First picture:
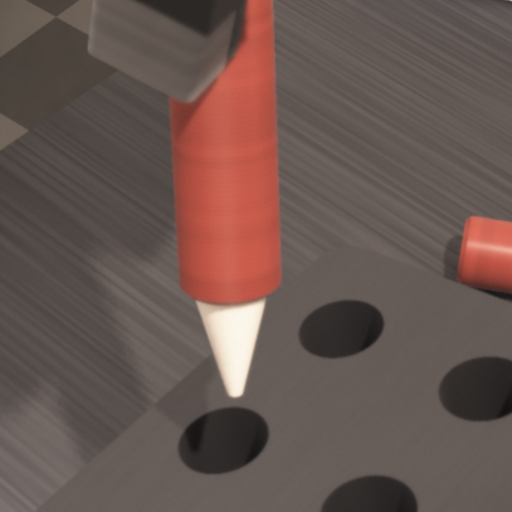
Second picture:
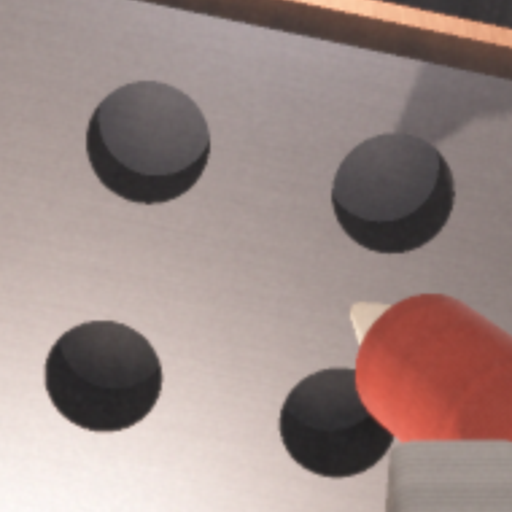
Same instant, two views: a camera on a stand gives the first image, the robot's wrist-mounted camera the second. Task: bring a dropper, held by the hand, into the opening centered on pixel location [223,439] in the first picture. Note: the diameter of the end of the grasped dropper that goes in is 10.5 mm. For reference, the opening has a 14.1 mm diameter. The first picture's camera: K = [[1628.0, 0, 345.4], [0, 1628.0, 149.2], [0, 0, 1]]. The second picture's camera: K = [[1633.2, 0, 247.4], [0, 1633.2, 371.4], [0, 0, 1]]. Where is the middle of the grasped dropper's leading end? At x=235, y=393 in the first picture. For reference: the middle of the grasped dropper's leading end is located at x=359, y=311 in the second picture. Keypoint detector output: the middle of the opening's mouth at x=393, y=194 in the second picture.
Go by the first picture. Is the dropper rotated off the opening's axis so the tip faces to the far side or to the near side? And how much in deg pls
12 deg to the near side
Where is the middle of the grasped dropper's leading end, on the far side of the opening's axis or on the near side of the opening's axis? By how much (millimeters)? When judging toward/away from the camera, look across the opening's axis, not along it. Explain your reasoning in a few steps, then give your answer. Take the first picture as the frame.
The first picture: tip at x=235, y=393, opening at x=223, y=439
The second picture: tip at x=359, y=311, opening at x=393, y=194
Let g be the gap along the axis, d the offset away from the first picture's camera, and s the offset to the right in the first picture
s ≈ 3.6 mm
In the first picture it looks 5.7 mm out along the axis: 0.73 g + 0.68 d - 0.01 s = 5.7
In the second picture it looks -7.9 mm across the axis (right is positive): 0.94 d + 0.33 s = -7.9
Solving: g = 16.9 mm, d = -9.7 mm
So: 9.7 mm to the near side
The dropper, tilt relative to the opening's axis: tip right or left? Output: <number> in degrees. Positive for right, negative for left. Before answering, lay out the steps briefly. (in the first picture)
Tip at x=235, y=393
30 mm back along its center line: x=226, y=195
If it were straight, that would be at x=187, y=225
The difference has a component of 47.7 px right
At about 7.58 px/mm, that's 47.7 / 7.58 = 6.3 mm
Its tail end leans asin(6.3 / 30) = 12° that way, so its tip points left
So: -12
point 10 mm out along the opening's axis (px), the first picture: x=208, y=391
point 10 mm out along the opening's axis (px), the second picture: x=401, y=213
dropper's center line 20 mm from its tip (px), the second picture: x=433, y=371
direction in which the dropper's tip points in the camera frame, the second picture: [-0.29, -0.32, 0.90]
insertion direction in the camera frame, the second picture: [0.00, -0.31, 0.95]
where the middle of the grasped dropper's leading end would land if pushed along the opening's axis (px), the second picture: x=350, y=271
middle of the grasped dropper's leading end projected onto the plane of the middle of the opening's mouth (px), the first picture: x=259, y=475
